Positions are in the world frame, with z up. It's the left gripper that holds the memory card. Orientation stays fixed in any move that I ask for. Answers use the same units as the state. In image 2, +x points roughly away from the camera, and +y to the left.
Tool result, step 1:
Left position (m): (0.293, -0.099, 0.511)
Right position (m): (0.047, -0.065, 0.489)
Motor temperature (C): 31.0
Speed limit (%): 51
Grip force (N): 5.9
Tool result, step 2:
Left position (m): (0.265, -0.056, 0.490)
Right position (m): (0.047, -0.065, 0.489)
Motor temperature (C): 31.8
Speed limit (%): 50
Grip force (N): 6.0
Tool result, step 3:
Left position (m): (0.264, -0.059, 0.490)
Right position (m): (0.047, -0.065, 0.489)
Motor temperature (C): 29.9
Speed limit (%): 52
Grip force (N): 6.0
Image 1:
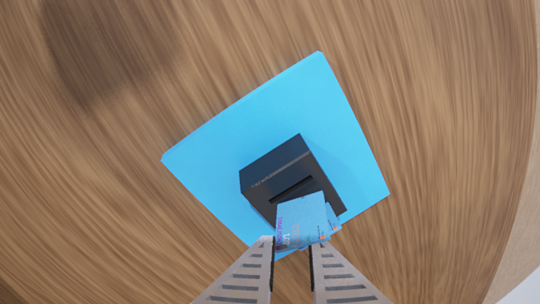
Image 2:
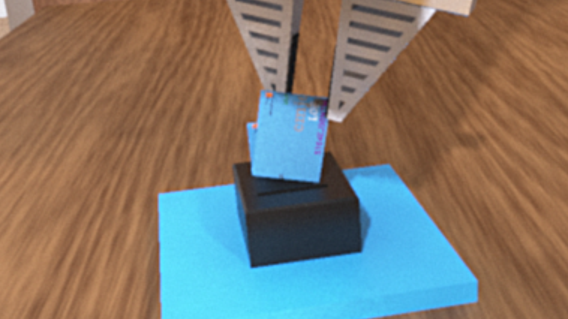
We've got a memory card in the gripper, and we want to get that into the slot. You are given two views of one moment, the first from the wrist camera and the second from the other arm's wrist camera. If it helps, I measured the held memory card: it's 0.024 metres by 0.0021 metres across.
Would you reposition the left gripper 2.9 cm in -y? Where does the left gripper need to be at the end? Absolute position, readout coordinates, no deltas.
(0.264, -0.088, 0.490)
